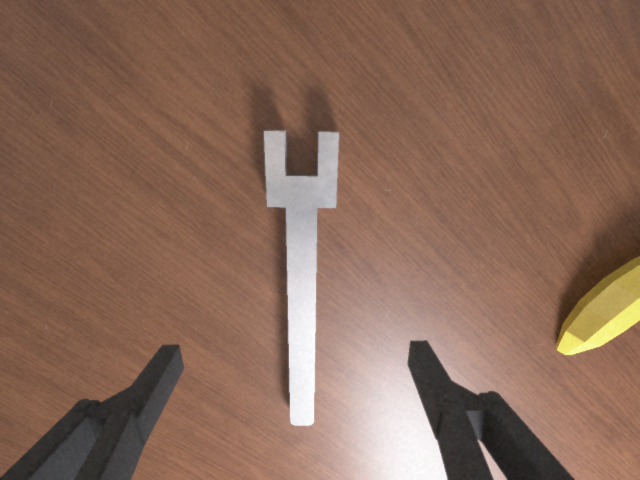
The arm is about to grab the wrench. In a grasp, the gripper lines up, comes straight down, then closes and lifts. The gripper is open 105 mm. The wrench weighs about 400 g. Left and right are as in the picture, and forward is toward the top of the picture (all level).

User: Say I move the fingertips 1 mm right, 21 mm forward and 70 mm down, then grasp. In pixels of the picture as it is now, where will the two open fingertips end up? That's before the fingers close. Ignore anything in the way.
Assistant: (219, 253) and (383, 251)

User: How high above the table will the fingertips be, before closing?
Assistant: 6 mm

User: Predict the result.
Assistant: It slips out of the fingers as they lift.

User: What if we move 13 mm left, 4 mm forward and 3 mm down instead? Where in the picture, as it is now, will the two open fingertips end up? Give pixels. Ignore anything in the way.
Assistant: (155, 344) and (380, 340)

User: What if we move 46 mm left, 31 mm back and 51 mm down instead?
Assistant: (147, 339) and (311, 336)

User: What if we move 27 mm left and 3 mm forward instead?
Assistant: (120, 353) and (349, 349)

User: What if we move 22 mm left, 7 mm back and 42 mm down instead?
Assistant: (174, 316) and (351, 313)
